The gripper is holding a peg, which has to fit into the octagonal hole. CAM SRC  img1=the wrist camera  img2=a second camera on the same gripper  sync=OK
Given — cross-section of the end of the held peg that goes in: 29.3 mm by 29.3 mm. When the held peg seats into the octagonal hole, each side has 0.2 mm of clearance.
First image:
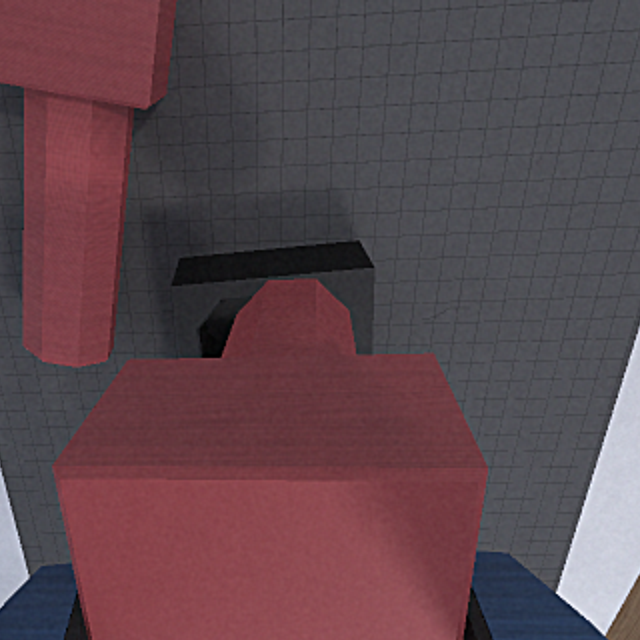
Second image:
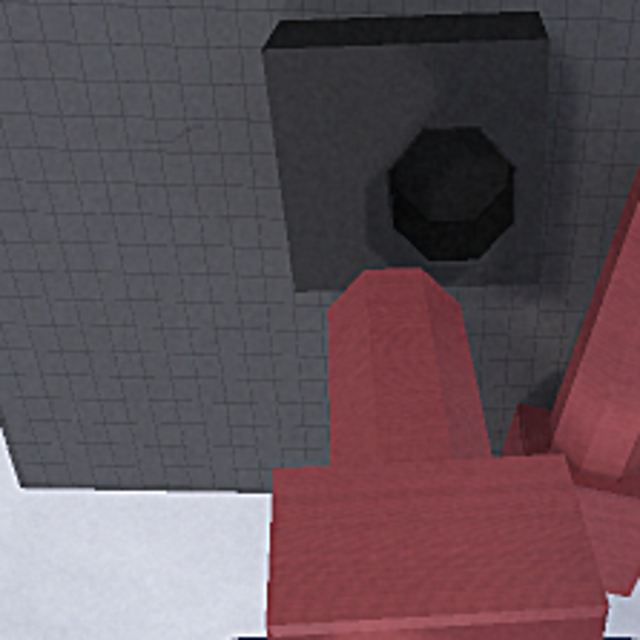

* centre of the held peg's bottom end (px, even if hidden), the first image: x=292, y=333
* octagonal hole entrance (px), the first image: x=245, y=343
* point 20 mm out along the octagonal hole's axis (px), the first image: x=245, y=369
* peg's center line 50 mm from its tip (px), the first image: x=285, y=408
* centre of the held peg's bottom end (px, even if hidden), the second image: x=394, y=329
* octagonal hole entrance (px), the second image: x=452, y=199
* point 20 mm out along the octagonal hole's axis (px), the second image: x=453, y=228
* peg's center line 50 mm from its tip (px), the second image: x=409, y=460
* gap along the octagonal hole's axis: 3.55 cm
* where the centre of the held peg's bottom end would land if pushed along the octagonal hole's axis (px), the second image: x=399, y=269
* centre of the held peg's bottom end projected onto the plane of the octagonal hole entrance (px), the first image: x=285, y=291
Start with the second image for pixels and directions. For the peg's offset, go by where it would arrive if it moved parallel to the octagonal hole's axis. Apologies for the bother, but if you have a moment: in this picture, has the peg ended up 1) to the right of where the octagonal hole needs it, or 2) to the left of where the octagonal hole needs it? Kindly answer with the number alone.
2
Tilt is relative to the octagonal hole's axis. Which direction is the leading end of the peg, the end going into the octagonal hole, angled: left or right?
left
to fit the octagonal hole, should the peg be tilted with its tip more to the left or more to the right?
right
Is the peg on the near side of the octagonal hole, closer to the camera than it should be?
No
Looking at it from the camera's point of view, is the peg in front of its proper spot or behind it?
behind
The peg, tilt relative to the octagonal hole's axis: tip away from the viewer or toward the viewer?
toward
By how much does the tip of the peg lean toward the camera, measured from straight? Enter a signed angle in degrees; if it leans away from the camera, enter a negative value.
4.0°
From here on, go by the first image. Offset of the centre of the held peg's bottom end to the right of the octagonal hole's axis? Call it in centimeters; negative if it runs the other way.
1.40
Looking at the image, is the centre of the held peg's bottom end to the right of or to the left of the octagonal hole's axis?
right
